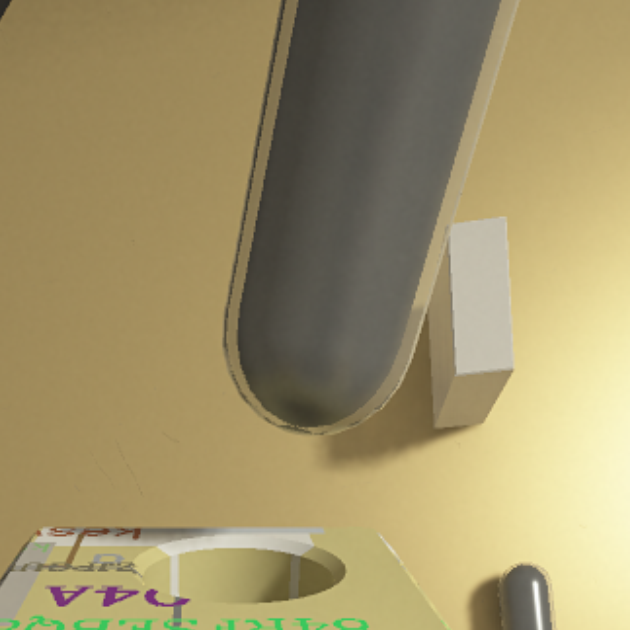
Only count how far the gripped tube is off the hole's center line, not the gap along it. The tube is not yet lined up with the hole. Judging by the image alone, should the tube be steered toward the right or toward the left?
Toward the left

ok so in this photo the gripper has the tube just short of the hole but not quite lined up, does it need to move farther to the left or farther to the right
farther to the left

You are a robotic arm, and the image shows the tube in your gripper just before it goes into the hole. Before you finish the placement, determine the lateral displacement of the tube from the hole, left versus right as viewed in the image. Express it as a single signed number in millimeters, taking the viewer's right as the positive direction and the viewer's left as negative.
+5.9 mm

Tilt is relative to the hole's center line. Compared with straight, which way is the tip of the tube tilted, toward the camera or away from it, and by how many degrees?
Away from the camera, 3°

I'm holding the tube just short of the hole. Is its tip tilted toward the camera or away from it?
Away from the camera.

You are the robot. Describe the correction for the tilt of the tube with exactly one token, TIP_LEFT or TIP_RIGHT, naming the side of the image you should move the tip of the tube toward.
TIP_RIGHT

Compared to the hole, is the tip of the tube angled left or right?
Left.

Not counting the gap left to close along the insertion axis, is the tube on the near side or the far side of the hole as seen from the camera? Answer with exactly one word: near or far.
far
